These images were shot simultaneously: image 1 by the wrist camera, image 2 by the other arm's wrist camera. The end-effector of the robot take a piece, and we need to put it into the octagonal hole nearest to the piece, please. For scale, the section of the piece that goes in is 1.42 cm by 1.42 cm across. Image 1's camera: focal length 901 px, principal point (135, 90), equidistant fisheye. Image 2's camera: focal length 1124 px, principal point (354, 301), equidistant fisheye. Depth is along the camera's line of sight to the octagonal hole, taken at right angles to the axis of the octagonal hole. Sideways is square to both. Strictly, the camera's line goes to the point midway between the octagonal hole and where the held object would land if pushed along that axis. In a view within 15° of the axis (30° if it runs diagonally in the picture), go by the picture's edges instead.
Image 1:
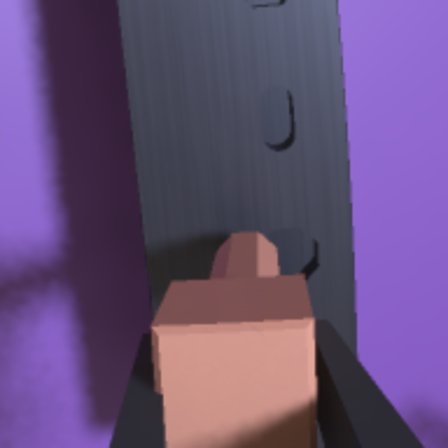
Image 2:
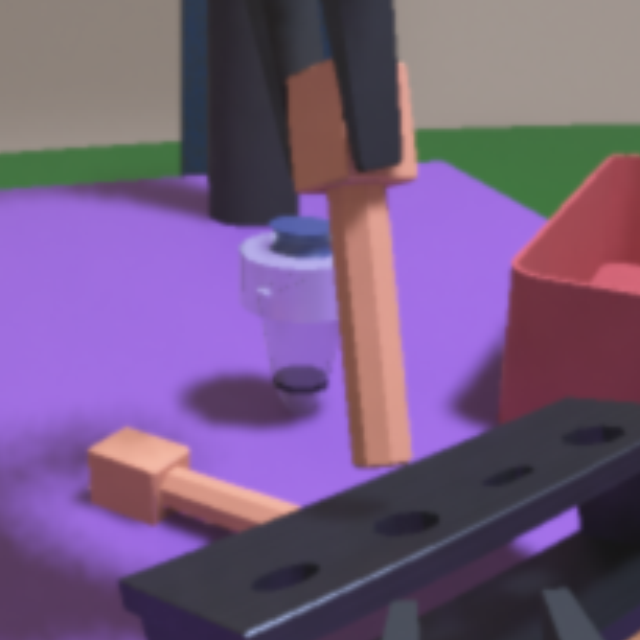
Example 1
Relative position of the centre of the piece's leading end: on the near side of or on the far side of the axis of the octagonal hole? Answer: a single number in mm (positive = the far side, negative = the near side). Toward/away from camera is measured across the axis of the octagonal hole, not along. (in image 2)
11.6
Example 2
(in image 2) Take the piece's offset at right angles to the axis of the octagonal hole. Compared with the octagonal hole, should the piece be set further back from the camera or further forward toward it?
Further forward
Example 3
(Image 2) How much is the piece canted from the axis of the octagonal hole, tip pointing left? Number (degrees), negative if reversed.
4
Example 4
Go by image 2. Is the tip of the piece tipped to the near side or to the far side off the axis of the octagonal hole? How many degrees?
near side, 10°
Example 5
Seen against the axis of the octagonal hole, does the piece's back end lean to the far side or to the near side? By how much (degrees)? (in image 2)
far side, 10°
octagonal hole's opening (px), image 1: (287, 258)
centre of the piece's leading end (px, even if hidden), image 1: (247, 260)
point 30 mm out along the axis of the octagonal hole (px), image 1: (306, 303)
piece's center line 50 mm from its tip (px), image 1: (243, 313)
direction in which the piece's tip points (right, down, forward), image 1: [0.14, -0.01, 0.99]
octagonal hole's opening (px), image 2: (406, 523)
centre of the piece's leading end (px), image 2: (382, 465)
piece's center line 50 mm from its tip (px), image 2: (363, 259)
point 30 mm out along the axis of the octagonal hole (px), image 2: (387, 401)
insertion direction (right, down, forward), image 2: [0.16, 0.98, 0.14]
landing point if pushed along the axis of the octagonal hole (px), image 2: (389, 510)
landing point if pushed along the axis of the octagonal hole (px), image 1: (243, 245)
